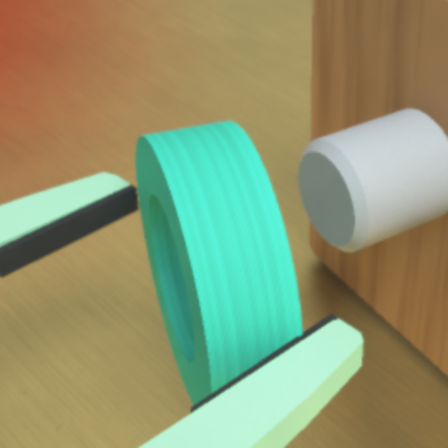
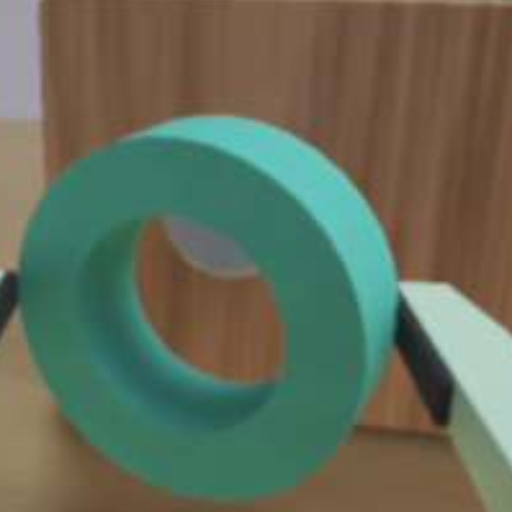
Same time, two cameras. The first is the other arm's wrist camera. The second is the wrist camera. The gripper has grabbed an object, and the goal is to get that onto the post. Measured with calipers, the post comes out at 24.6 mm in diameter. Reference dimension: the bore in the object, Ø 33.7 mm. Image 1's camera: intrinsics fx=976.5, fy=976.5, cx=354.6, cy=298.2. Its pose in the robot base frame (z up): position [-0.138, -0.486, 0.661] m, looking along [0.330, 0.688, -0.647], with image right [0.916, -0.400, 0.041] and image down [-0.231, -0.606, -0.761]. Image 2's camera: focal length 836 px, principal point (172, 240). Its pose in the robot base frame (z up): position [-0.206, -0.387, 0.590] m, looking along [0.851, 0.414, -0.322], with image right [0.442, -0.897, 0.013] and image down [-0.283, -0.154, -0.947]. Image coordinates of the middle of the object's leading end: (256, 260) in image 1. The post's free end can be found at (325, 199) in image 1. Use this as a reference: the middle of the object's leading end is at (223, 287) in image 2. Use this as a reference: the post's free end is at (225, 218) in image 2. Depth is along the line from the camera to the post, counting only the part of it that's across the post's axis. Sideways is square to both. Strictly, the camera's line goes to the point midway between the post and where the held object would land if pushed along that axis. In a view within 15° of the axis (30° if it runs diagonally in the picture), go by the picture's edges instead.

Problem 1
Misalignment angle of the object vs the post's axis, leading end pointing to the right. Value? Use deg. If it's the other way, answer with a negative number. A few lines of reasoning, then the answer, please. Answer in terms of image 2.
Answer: Leading end at (223, 287)
10 mm back along its center line: (196, 309)
If it were straight, that would be at (211, 311)
The difference has a component of 14.3 px to the left
At about 6.65 px/mm, that's 14.3 / 6.65 = 2.2 mm
Its tail end leans asin(2.2 / 10) = 13° that way, so its leading end points to the right
Answer: +13
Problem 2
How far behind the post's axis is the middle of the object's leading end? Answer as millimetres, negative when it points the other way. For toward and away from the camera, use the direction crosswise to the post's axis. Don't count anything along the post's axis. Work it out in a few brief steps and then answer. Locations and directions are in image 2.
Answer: Image 2: leading end at (223, 287), post at (225, 218)
Image 1: leading end at (256, 260), post at (325, 199)
Let g be the gap along the axis, d the offset away from image 2's camera, and s the offset to the right in image 2
s ≈ 5.4 mm
In image 2 it looks 9.7 mm out along the axis: 0.34 g + 0.94 d - 0.05 s = 9.7
In image 1 it looks 17.3 mm out along the axis: 0.88 g + 0.44 d - 0.2 s = 17.3
Solving: g = 19.0 mm, d = 3.7 mm
Answer: +3.7
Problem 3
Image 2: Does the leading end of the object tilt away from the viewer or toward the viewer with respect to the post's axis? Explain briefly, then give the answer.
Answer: Leading end at (223, 287)
10 mm back along its center line: (196, 309)
If it were straight, that would be at (211, 311)
The difference has a component of 6.5 px away from the viewer
At about 5.96 px/mm, that's 6.5 / 5.96 = 1.1 mm
Its tail end leans asin(1.1 / 10) = 6° that way, so its leading end points toward the viewer
Answer: Toward
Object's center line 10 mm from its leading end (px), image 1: (207, 271)
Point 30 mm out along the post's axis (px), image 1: (198, 247)
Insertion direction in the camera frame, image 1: [0.81, -0.36, 0.47]
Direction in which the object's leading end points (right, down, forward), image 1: [0.93, -0.22, 0.31]
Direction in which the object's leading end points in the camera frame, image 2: [0.46, -0.29, 0.84]
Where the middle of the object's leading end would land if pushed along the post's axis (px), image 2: (242, 250)
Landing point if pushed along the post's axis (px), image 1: (333, 229)
